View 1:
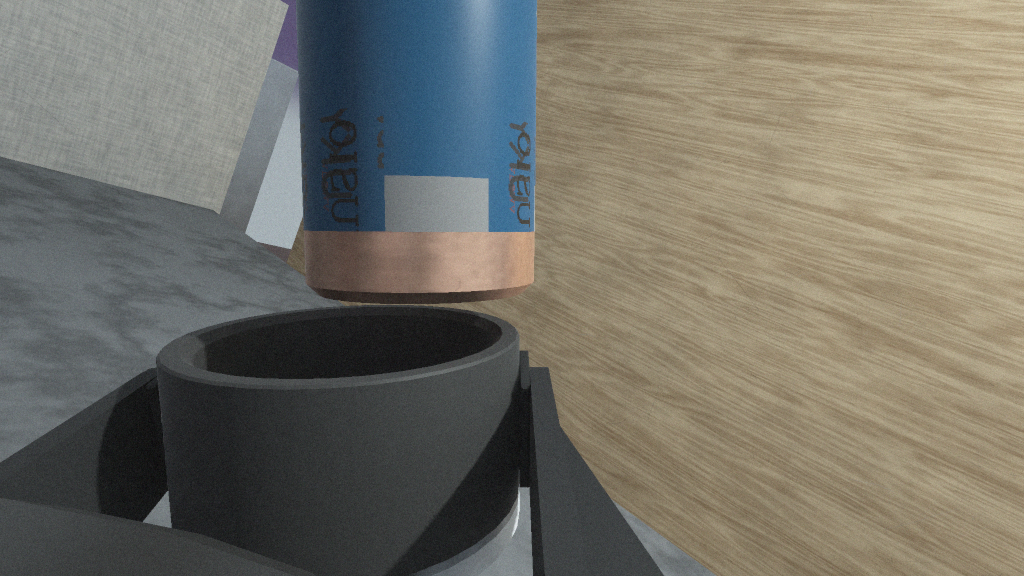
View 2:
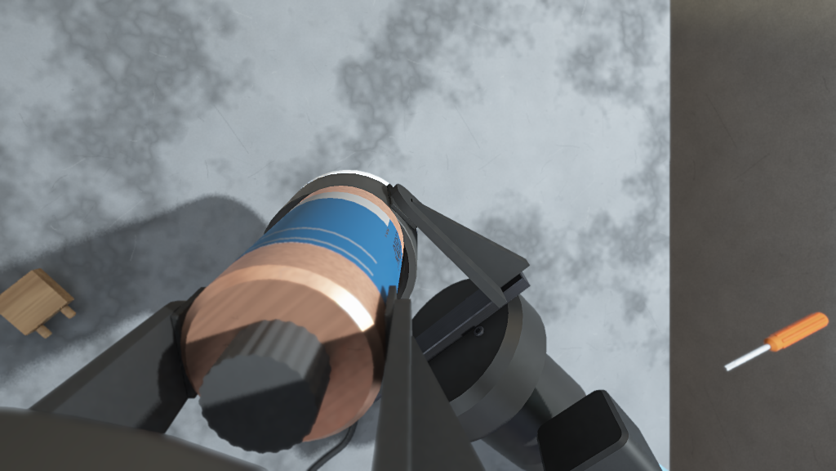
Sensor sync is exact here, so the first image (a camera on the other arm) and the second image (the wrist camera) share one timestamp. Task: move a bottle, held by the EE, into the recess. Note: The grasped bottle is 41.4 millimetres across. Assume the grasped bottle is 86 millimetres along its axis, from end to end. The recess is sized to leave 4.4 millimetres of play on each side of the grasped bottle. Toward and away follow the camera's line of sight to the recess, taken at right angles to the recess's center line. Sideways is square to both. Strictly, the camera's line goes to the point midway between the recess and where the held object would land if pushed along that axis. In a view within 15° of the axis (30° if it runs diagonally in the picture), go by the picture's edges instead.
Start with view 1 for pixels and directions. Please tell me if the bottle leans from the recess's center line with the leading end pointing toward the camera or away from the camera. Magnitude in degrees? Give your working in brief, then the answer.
Leading end at (423, 290)
50 mm back along its center line: (420, 11)
If it were straight, that would be at (416, 7)
The difference has a component of 3.4 px away from the camera
At about 1.94 px/mm, that's 3.4 / 1.94 = 1.8 mm
Its rear end leans asin(1.8 / 50) = 2° that way, so its leading end points toward the camera
=> 2° toward
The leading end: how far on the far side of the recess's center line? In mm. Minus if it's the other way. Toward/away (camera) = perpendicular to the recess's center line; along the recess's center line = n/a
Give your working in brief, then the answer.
View 1: leading end at (423, 290), recess at (352, 333)
View 2: leading end at (345, 242), recess at (338, 267)
Let g be the gap along the axis, d the offset away from view 1's camera, and s the offset to the right in view 1
s ≈ 12.9 mm
In view 1 it looks 7.2 mm out along the axis: 0.98 g + 0.21 d - 0.01 s = 7.2
In view 2 it looks -1.0 mm across the axis (right is positive): -0.98 d + 0.21 s = -1.0
Solving: g = 6.7 mm, d = 3.8 mm
=> 3.8
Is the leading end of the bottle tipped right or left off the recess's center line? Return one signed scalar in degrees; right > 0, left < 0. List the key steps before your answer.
Leading end at (423, 290)
50 mm back along its center line: (420, 11)
If it were straight, that would be at (416, 7)
The difference has a component of 4.0 px right
At about 5.76 px/mm, that's 4.0 / 5.76 = 0.7 mm
Its rear end leans asin(0.7 / 50) = 1° that way, so its leading end points left
=> -1
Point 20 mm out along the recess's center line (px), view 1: (347, 220)
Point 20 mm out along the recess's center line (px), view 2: (328, 291)
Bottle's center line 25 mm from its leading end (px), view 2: (330, 269)
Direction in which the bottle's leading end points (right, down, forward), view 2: [0.03, -0.31, 0.95]
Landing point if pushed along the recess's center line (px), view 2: (348, 235)
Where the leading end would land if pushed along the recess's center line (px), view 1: (424, 325)
